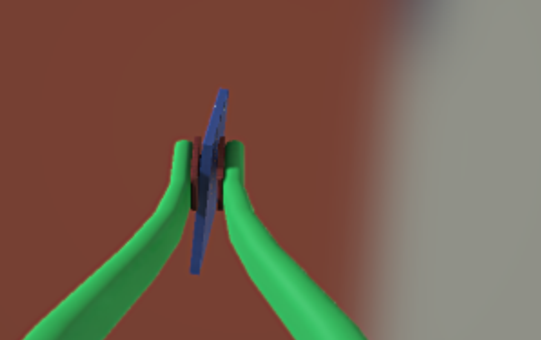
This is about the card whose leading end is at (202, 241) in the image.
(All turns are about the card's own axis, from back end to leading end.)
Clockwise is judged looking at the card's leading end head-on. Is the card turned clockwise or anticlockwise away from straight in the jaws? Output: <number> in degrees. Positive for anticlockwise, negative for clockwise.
7
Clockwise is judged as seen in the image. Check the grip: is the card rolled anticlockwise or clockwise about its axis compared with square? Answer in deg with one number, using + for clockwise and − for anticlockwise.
7
